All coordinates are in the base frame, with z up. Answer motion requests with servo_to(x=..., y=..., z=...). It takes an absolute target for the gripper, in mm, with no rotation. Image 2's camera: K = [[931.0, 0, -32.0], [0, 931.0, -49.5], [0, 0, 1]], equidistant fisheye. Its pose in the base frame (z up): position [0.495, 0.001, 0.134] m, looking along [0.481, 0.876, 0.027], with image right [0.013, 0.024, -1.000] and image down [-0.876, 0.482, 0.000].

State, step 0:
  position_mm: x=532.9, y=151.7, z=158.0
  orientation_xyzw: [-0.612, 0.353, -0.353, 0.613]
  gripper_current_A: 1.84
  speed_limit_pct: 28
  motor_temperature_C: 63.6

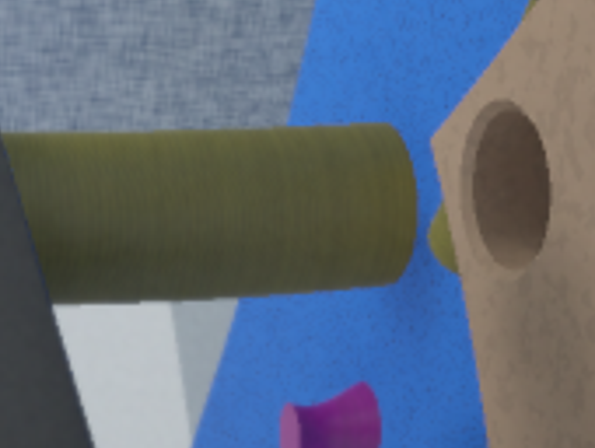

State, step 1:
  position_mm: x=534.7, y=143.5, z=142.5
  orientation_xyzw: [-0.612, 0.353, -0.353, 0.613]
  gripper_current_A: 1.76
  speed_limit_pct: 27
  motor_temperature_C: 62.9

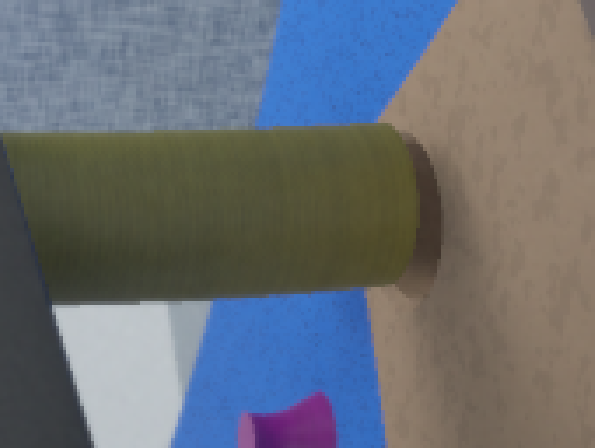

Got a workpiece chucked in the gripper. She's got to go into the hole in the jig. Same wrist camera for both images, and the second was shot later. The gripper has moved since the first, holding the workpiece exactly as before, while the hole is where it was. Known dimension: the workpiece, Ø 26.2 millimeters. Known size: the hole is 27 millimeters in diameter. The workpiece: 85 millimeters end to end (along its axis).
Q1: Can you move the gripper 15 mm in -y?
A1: servo_to(x=534.7, y=128.5, z=142.5)
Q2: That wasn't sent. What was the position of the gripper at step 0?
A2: x=532.9, y=151.7, z=158.0
